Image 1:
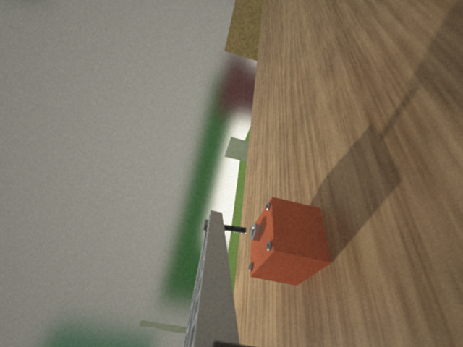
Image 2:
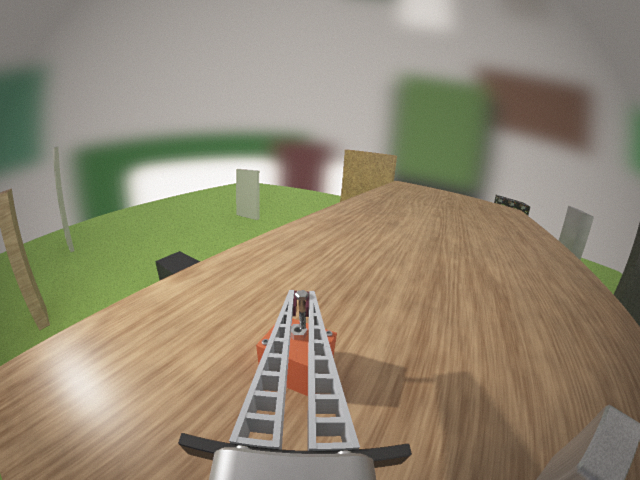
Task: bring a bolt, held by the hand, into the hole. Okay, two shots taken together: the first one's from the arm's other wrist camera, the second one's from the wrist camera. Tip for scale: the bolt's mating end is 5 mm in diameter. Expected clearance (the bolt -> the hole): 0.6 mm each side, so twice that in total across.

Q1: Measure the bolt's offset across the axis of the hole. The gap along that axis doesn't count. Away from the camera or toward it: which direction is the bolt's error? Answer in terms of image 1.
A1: Toward the camera.
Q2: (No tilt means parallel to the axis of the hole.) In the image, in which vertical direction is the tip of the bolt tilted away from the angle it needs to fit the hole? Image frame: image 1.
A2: Up
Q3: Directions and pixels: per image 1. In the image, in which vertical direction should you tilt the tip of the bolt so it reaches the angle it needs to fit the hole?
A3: Down
